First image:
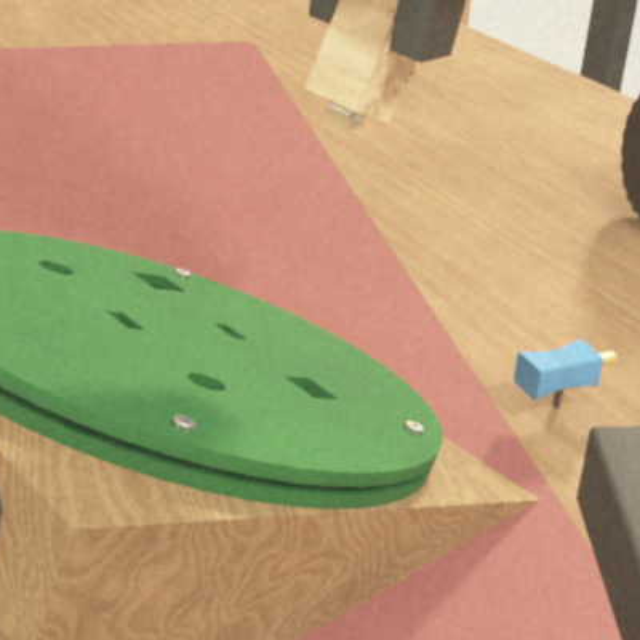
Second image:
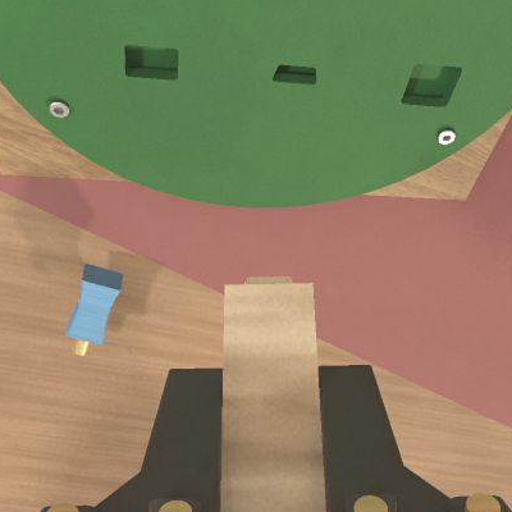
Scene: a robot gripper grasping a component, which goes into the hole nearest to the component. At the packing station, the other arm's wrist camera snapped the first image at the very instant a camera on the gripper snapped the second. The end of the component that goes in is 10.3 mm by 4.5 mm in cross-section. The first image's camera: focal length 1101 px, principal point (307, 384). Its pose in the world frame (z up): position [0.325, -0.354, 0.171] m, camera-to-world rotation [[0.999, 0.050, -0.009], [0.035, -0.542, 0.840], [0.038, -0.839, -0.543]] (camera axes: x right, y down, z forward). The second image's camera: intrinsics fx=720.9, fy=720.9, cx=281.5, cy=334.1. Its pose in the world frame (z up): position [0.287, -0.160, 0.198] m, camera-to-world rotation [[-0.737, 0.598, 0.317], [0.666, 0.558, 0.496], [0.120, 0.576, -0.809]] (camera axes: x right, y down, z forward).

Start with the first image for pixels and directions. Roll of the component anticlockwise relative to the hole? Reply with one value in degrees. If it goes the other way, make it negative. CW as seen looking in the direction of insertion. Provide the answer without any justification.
8
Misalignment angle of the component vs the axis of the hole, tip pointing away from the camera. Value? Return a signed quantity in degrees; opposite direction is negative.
1
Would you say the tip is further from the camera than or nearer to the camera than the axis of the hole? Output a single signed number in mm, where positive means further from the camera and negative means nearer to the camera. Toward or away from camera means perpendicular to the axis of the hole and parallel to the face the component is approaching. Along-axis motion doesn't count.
-5
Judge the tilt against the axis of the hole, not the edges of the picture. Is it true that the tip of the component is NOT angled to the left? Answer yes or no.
no
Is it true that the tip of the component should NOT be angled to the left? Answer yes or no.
yes
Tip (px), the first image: (338, 126)
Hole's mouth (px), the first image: (229, 331)
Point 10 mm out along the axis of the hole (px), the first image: (242, 295)
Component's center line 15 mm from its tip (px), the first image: (363, 66)
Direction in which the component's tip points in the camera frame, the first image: [-0.38, 0.88, 0.29]
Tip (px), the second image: (268, 283)
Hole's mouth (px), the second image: (295, 74)
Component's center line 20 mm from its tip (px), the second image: (270, 375)
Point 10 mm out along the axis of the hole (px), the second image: (299, 104)
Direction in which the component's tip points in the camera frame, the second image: [-0.03, -0.86, 0.50]
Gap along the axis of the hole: 58 mm
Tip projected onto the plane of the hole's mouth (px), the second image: (254, 79)
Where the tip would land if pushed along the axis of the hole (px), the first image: (258, 346)
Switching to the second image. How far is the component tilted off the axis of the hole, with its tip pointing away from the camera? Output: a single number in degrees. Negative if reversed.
-1
